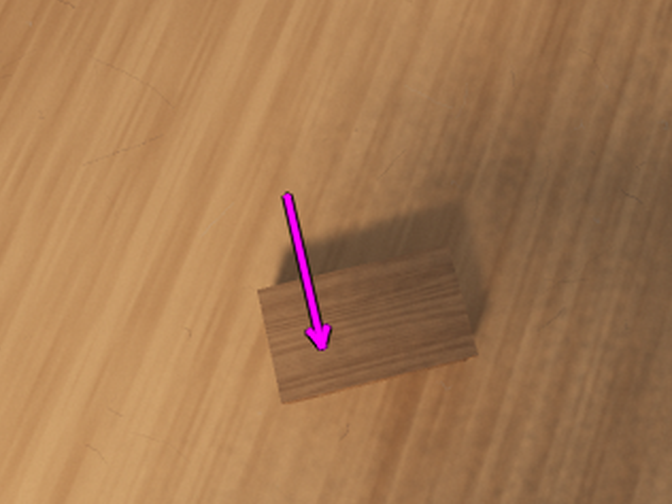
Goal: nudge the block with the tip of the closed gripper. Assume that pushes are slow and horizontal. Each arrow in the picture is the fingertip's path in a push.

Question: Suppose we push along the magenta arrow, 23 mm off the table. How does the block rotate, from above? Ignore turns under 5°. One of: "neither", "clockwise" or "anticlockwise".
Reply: anticlockwise
